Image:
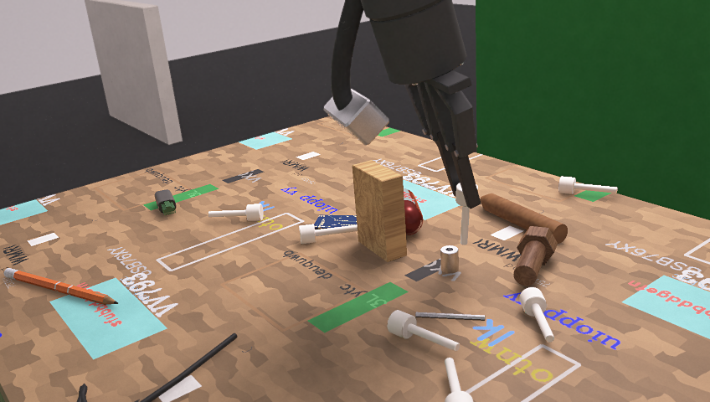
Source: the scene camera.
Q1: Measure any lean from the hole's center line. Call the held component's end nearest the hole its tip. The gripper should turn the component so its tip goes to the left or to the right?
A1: So the tip goes to the right.
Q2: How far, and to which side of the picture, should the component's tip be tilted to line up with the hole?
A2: 4° to the right
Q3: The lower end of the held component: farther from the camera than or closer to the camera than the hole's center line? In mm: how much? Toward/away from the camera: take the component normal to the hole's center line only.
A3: Farther, 6.3 mm
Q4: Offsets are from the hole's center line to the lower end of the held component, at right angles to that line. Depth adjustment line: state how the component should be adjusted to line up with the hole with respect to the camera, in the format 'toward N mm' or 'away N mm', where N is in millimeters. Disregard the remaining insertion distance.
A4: toward 6.3 mm
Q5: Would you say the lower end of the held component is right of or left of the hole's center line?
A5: Right
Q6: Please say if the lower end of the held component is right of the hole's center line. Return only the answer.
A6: Yes
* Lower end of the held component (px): (463, 243)
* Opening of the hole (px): (449, 249)
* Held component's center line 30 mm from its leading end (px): (465, 211)
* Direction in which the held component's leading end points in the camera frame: [0.03, 0.85, 0.52]
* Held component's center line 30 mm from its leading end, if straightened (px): (463, 208)
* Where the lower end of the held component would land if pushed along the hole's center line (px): (463, 245)
